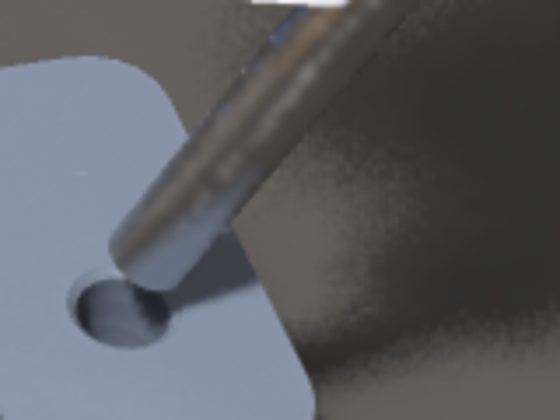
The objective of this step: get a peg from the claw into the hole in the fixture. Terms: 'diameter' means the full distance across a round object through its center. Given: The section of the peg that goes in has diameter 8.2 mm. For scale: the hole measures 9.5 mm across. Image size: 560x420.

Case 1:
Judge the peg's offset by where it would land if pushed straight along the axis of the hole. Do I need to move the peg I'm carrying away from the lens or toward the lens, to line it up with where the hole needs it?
I need to move it toward the lens.
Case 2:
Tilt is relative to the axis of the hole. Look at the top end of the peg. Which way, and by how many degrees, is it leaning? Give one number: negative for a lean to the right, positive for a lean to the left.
-20.0°
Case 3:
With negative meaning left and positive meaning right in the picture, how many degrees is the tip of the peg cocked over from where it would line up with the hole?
-20.0°
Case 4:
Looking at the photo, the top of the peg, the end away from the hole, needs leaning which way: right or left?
left
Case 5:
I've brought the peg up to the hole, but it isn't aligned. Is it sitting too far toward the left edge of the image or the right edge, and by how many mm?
The right edge, 0.8 mm
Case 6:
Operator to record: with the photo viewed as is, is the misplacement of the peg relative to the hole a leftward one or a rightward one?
Rightward
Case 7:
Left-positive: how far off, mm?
-0.8 mm
